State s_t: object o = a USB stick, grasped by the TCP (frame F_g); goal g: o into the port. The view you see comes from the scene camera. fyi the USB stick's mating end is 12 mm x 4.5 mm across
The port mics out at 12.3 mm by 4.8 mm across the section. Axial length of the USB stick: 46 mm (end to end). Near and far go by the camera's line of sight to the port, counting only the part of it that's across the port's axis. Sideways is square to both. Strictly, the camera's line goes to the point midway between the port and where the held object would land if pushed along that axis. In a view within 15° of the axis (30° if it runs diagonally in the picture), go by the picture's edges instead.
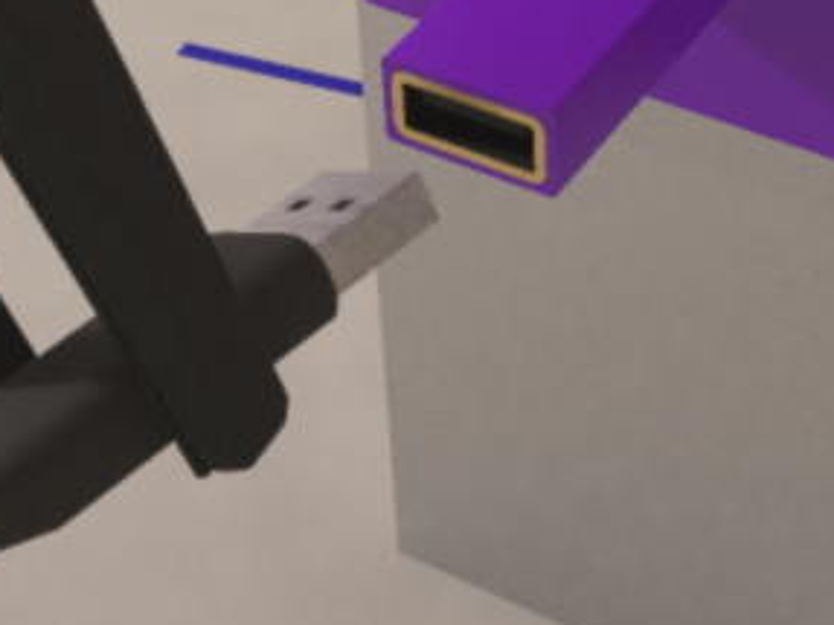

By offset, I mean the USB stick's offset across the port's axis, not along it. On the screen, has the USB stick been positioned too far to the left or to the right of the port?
It has been positioned too far to the left.
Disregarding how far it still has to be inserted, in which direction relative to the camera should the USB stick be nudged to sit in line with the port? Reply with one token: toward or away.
toward
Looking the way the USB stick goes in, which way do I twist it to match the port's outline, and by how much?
Clockwise, 28°
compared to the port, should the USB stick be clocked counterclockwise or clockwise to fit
clockwise
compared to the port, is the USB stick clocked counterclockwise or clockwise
counterclockwise
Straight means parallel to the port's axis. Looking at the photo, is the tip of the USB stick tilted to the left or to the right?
To the right.
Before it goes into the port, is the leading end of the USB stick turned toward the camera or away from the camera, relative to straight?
toward
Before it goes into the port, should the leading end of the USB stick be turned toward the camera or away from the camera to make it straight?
away
